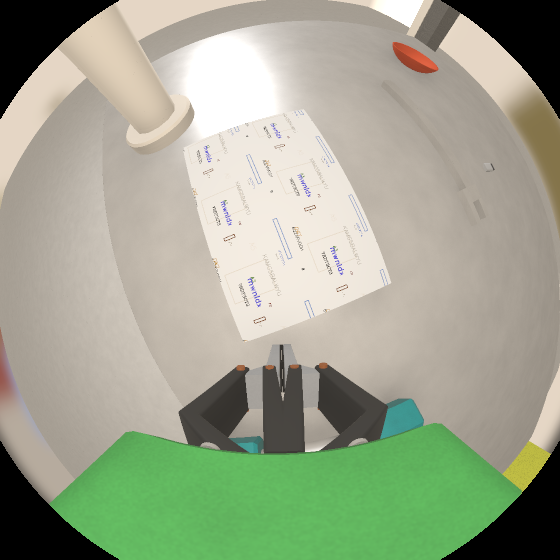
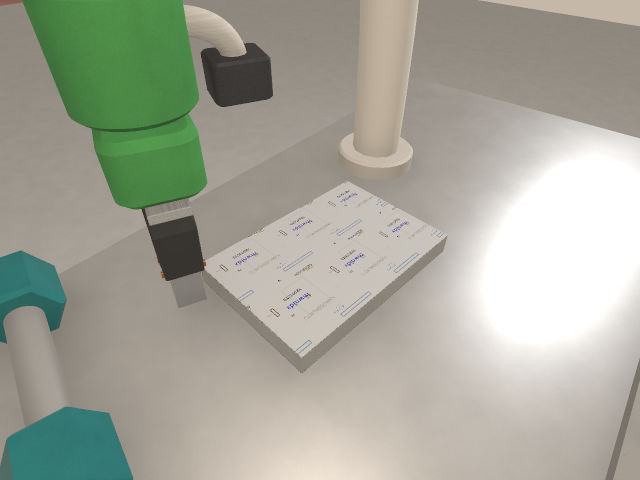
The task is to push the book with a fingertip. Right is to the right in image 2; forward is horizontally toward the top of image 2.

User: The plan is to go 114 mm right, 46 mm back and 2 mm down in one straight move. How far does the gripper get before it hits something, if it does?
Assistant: About 25 mm
